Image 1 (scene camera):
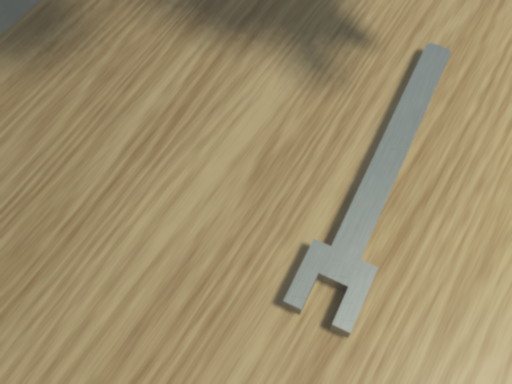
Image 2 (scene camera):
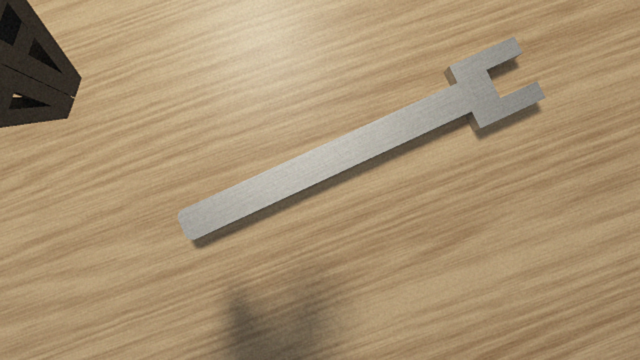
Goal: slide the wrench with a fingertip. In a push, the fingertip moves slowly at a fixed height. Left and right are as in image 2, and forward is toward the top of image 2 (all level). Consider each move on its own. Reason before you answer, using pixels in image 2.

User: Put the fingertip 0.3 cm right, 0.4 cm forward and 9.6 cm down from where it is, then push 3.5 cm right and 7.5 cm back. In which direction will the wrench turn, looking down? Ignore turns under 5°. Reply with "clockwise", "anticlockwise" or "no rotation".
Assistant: Center of mass: (373, 140)
Path: (211, 147) to (286, 316)
Looking along the push, its line passes 6.8 cm right of the center of mass.
Pushing on the right turns it counterclockwise.
Answer: anticlockwise

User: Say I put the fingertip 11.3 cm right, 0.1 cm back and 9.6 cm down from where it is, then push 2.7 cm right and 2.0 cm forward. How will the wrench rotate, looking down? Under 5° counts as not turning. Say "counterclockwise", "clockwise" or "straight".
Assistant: Center of mass: (373, 140)
Path: (455, 158) to (512, 115)
Looking along the push, its line passes 2.9 cm right of the center of mass.
The fingertip meets that side 68° from head-on, so it slides along it, and the force ends up near the center of mass.
Answer: straight

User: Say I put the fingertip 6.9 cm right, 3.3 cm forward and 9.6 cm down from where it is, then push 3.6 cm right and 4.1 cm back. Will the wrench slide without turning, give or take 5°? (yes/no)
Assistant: Center of mass: (373, 140)
Path: (358, 84) to (439, 173)
Looking along the push, its line passes 1.2 cm left of the center of mass.
Pushing on the left turns it clockwise.
Answer: no

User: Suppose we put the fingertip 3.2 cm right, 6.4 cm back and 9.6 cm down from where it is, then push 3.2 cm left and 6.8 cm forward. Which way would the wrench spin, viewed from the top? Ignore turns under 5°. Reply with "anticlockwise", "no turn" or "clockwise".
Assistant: Center of mass: (373, 140)
Path: (274, 300) to (205, 147)
Looking along the push, its line passes 7.0 cm left of the center of mass.
Pushing on the left turns it clockwise.
Answer: clockwise

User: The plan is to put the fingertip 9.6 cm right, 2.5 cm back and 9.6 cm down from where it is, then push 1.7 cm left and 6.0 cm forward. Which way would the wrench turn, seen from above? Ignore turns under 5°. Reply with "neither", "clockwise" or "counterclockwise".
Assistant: Center of mass: (373, 140)
Path: (418, 211) to (379, 81)
Looking along the push, its line passes 1.0 cm right of the center of mass.
Pushing on the right turns it counterclockwise.
Answer: counterclockwise

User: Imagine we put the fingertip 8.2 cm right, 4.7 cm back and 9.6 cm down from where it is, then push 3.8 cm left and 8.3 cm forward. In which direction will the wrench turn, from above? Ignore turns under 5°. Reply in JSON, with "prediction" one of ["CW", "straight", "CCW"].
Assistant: Center of mass: (373, 140)
Path: (388, 261) to (302, 79)
Looking along the push, its line passes 1.7 cm left of the center of mass.
Pushing on the left turns it clockwise.
Answer: {"prediction": "CW"}

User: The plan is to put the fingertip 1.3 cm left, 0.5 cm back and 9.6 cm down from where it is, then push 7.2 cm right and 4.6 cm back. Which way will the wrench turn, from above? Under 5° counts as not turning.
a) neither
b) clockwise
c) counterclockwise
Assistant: Center of mass: (373, 140)
Path: (175, 167) to (335, 271)
Looking along the push, its line passes 5.9 cm right of the center of mass.
Pushing on the right turns it counterclockwise.
Answer: c

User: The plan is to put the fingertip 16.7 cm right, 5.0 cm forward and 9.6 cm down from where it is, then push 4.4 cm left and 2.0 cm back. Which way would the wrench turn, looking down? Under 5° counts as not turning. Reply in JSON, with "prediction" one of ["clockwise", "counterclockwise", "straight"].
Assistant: Center of mass: (373, 140)
Path: (567, 48) to (473, 92)
Looking along the push, its line passes 0.1 cm right of the center of mass.
That leaves almost no lever to turn it.
Answer: {"prediction": "straight"}
